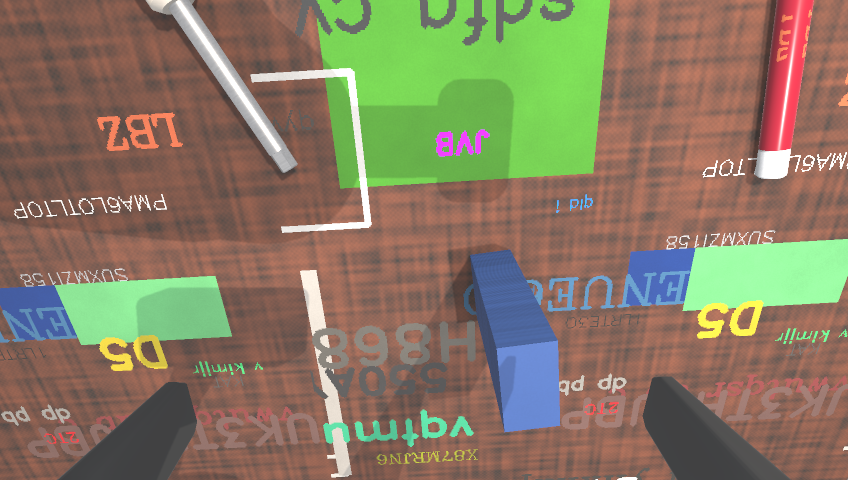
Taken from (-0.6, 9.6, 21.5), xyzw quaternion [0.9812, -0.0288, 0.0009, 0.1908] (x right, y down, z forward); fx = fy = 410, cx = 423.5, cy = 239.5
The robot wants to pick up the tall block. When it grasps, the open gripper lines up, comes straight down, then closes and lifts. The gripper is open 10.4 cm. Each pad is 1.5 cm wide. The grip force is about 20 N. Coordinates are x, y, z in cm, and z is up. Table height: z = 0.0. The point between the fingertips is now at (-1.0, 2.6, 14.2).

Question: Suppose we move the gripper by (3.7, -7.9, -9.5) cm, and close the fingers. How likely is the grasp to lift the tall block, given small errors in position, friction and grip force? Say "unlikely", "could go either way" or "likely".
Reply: could go either way

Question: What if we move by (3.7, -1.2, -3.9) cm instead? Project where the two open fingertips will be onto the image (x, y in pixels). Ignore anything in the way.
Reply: (377, 335) and (693, 332)

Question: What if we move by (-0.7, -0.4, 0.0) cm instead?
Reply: (168, 419) and (615, 413)

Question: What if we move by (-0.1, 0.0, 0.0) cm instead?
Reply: (188, 402) and (643, 397)

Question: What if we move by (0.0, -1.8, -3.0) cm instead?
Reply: (256, 374) and (589, 371)

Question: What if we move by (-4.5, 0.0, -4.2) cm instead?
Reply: (120, 314) and (442, 311)

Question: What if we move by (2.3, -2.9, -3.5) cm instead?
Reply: (337, 388) and (648, 384)

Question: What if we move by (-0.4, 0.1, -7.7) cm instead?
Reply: (280, 259) and (538, 257)
